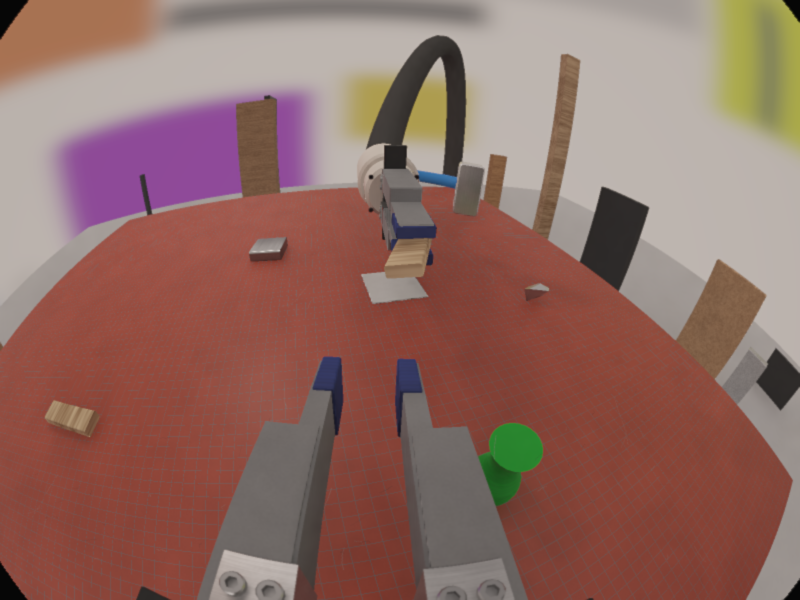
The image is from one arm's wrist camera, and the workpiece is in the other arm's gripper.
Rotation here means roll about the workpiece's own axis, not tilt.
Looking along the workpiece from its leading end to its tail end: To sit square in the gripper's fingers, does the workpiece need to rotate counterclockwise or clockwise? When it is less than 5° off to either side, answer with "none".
clockwise
